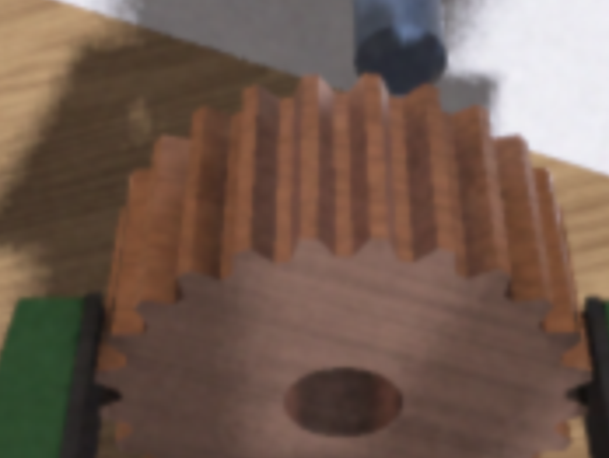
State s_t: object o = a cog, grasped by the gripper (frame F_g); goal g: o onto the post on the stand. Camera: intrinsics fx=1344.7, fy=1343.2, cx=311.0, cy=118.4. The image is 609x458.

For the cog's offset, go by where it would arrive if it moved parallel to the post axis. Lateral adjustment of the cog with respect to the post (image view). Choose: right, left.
Right
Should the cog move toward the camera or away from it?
toward
